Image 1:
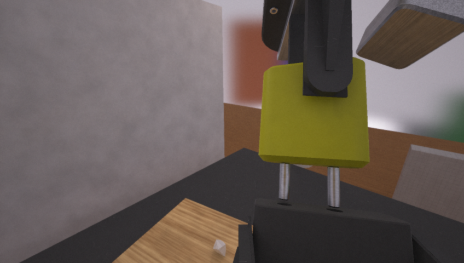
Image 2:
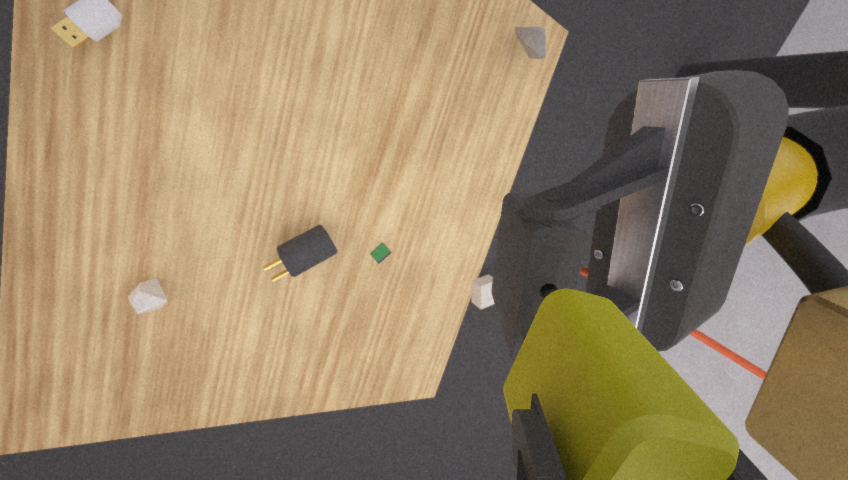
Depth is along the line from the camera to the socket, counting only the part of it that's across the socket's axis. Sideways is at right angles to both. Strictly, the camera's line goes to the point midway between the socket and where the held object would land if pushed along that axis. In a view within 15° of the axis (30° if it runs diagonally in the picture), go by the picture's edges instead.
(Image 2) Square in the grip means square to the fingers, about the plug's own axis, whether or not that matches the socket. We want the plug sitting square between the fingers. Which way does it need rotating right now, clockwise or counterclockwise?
It needs rotating counterclockwise, by 17°.
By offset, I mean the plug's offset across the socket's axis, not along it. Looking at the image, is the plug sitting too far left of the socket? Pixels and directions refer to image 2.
Yes
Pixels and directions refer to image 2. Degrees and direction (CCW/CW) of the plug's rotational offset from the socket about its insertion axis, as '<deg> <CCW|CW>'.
13 CW
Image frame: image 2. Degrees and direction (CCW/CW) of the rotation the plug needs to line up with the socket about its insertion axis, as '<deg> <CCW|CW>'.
13 CCW
